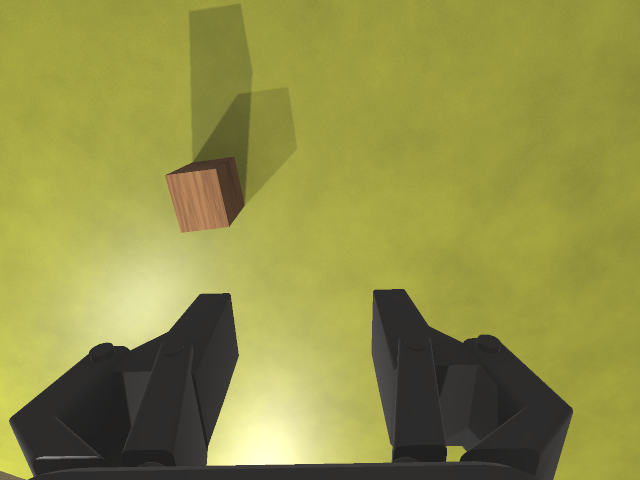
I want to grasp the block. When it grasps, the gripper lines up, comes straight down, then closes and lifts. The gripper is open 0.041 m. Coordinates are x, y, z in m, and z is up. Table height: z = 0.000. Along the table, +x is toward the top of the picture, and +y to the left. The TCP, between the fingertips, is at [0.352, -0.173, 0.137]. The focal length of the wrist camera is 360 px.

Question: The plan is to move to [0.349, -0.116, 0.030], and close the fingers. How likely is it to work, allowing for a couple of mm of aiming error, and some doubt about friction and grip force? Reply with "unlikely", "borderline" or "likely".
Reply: likely
